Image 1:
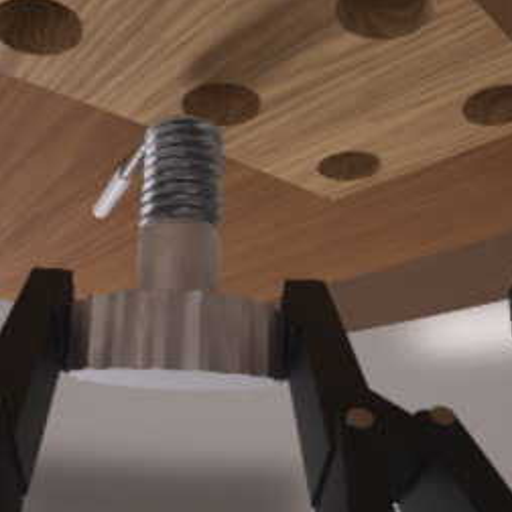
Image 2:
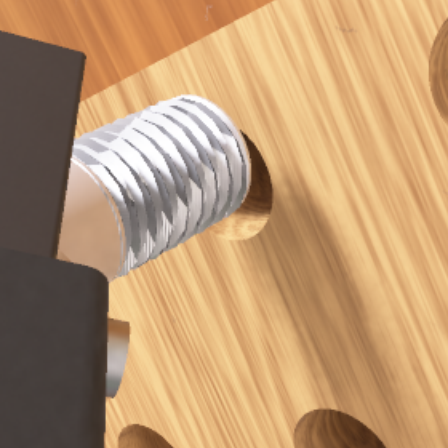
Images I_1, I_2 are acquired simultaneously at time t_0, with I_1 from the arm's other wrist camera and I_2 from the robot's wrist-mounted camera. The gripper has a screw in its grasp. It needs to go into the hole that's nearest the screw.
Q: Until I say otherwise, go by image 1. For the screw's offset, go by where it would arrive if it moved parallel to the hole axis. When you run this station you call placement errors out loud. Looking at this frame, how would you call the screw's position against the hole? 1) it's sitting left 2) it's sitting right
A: 1
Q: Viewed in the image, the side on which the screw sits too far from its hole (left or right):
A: Left
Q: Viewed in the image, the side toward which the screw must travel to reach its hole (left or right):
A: Right
